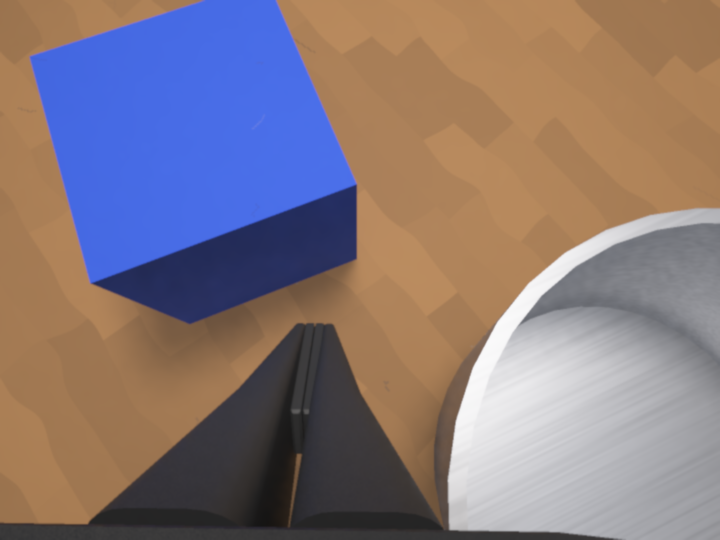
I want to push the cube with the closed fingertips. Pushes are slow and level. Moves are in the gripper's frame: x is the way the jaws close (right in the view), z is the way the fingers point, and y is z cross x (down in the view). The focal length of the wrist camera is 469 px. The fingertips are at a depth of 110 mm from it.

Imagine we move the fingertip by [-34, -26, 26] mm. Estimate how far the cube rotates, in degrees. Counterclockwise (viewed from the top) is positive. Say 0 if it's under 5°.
-16

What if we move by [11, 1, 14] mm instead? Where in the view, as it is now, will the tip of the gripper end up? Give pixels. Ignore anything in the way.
[364, 312]

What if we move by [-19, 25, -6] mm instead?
[241, 432]
